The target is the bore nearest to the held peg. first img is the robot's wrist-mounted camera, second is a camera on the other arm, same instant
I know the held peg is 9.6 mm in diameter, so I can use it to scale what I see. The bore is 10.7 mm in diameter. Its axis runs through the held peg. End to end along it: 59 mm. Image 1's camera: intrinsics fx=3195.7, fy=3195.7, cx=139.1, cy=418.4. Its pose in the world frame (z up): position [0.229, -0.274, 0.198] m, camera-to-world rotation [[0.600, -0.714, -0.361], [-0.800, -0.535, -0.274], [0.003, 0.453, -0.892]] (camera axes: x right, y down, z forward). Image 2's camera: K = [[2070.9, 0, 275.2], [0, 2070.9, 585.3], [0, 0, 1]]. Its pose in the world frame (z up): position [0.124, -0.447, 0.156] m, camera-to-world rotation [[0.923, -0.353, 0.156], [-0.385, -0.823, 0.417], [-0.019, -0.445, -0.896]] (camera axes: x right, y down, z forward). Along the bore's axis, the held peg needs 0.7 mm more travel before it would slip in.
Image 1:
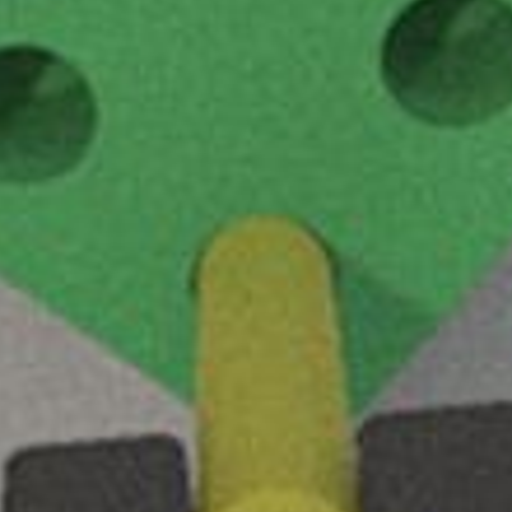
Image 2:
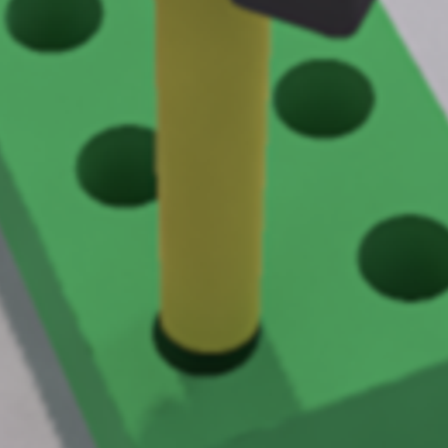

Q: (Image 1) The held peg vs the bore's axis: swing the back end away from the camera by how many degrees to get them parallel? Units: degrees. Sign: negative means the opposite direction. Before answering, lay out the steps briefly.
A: Leading end at (263, 276)
30 mm back along its center line: (271, 409)
If it were straight, that would be at (281, 470)
The difference has a component of 59.2 px nearer to the camera
At about 13.95 px/mm, that's 59.2 / 13.95 = 4.2 mm
Its back end leans asin(4.2 / 30) = 8° that way, so its leading end points further from the camera
Final answer: 8
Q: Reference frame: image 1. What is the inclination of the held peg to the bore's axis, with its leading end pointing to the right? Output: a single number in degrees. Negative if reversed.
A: 0
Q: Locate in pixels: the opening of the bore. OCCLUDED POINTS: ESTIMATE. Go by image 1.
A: (264, 283)
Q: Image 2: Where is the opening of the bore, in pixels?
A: (206, 331)
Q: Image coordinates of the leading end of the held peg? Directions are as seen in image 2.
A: (209, 320)
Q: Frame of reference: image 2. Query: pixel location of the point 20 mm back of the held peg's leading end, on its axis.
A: (211, 171)
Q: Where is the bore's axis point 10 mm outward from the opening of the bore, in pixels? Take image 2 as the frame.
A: (201, 271)
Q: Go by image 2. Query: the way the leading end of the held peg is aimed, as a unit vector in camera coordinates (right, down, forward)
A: [-0.03, 0.56, 0.83]
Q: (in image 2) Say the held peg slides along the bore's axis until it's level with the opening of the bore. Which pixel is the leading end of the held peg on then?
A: (210, 324)
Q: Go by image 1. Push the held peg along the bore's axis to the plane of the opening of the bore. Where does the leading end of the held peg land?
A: (263, 272)
